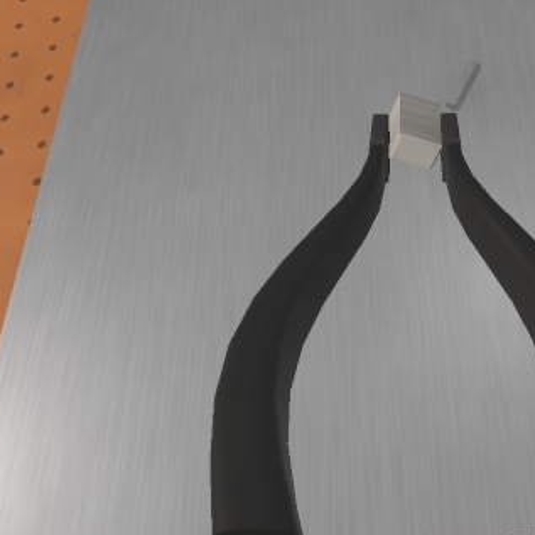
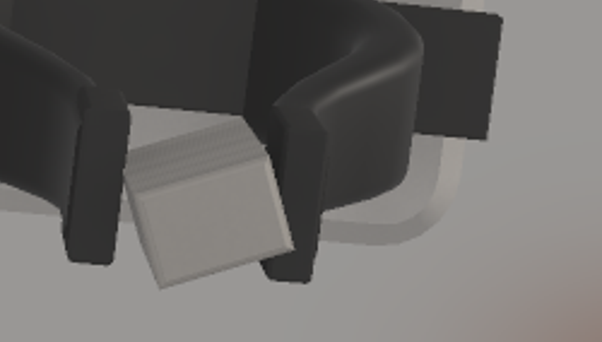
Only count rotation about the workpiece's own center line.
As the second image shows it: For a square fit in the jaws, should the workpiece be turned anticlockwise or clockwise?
Clockwise
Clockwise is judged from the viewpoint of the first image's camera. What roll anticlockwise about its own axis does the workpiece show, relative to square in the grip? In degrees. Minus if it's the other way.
-22
